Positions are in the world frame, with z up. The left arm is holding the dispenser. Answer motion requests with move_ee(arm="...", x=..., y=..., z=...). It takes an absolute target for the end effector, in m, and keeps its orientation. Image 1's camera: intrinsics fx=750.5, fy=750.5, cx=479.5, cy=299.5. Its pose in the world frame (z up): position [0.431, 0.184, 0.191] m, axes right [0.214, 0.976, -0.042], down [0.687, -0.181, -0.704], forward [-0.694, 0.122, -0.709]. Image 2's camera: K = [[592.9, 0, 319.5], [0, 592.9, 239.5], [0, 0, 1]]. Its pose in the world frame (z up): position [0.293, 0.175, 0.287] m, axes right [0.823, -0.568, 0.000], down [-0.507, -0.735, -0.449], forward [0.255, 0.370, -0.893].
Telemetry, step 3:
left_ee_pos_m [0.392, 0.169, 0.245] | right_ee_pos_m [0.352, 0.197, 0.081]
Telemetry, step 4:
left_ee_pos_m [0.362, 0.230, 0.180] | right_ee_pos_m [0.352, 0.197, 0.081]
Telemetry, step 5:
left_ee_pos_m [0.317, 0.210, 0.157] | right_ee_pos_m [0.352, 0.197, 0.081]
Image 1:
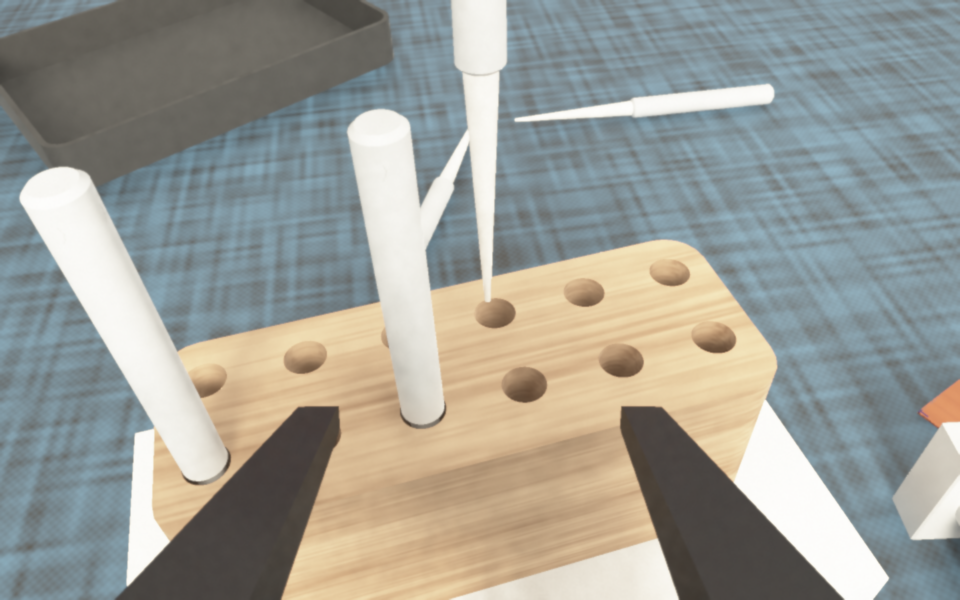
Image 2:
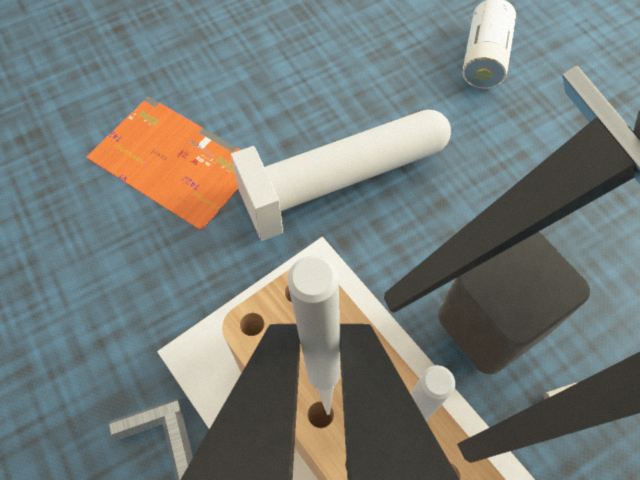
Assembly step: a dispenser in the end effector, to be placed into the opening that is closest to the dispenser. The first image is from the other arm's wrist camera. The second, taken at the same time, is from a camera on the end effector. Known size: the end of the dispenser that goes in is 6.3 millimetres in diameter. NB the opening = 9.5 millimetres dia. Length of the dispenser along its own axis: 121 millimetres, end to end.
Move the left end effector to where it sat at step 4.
move_ee(arm="left", x=0.362, y=0.230, z=0.180)
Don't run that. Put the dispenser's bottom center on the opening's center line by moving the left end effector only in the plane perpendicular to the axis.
move_ee(arm="left", x=0.315, y=0.212, z=0.157)
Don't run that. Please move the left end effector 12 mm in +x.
move_ee(arm="left", x=0.329, y=0.210, z=0.157)
